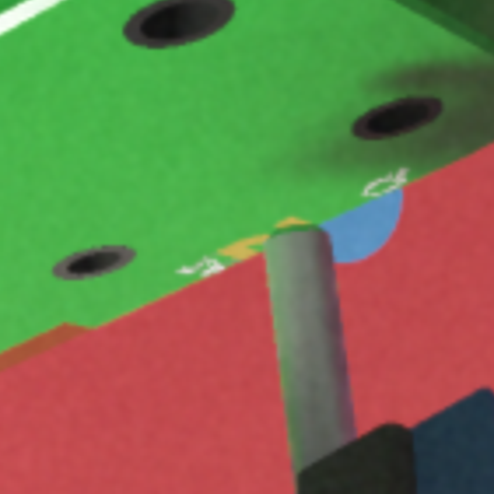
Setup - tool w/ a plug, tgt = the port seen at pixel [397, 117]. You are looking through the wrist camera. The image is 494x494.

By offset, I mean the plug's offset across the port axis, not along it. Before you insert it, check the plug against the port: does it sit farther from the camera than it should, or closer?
Closer
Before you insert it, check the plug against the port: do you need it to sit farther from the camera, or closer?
Farther
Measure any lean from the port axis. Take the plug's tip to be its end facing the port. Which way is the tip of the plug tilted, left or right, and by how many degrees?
Right, 8 degrees
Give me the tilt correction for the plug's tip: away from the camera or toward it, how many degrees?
Away from the camera, 4°
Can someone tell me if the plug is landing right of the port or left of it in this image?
It's landing left of it.
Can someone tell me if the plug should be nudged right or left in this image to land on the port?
It should be nudged right.
